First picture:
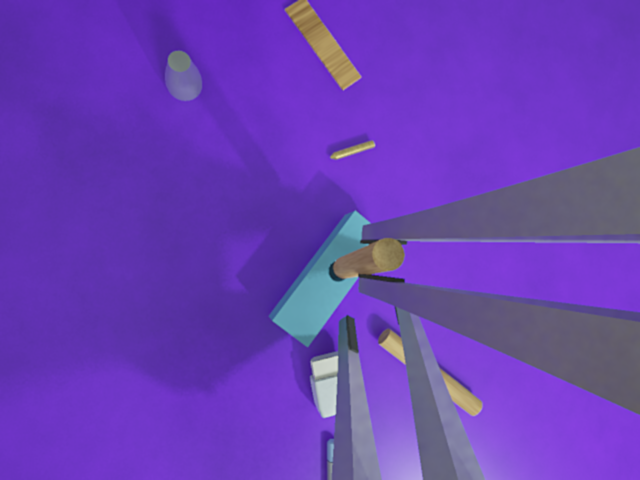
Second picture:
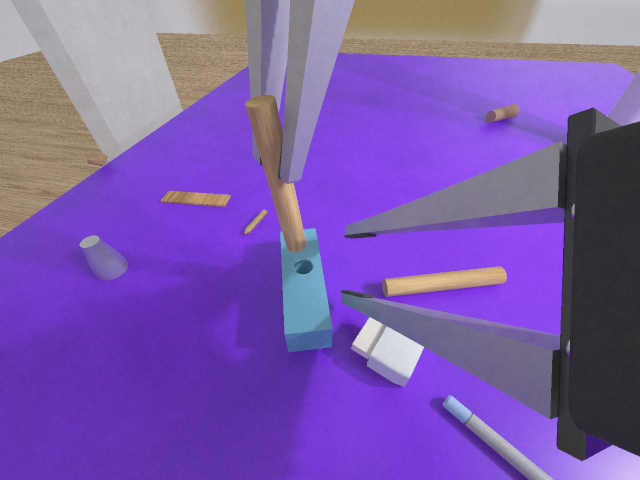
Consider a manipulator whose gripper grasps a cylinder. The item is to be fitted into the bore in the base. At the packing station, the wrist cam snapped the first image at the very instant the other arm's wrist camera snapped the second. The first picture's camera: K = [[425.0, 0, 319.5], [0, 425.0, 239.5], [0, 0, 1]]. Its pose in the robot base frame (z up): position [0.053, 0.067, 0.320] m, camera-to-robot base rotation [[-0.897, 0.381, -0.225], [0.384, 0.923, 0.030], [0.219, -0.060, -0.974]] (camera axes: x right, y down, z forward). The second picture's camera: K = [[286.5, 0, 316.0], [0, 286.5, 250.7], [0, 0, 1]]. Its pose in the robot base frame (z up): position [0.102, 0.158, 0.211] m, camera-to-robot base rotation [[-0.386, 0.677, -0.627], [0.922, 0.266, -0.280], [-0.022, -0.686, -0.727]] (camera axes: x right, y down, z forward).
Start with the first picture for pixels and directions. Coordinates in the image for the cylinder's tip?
(344, 267)

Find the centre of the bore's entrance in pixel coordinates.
(338, 271)

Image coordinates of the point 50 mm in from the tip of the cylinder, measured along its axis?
(365, 261)

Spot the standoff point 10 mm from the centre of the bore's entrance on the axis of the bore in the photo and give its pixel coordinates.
(342, 271)

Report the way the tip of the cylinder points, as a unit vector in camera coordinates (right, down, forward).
[-0.14, 0.12, 0.98]

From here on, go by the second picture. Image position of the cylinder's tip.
(296, 244)

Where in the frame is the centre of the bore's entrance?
(303, 266)

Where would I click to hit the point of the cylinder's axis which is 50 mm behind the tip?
(279, 175)

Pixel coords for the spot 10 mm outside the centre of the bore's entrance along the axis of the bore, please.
(302, 256)

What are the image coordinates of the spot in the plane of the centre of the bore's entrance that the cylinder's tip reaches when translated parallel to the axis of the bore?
(298, 266)

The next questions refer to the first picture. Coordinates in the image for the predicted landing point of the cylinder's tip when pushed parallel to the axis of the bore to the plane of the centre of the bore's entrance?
(335, 267)

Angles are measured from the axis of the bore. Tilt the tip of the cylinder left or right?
Left

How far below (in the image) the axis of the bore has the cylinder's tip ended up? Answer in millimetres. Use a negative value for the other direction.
-2.3

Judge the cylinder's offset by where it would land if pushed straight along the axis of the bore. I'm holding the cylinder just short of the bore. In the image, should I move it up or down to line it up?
down

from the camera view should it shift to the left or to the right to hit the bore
to the right

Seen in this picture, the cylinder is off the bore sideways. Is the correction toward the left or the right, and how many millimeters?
Toward the right, 2.1 mm

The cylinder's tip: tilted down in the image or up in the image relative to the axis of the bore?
Down

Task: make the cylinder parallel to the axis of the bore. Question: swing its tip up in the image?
Yes
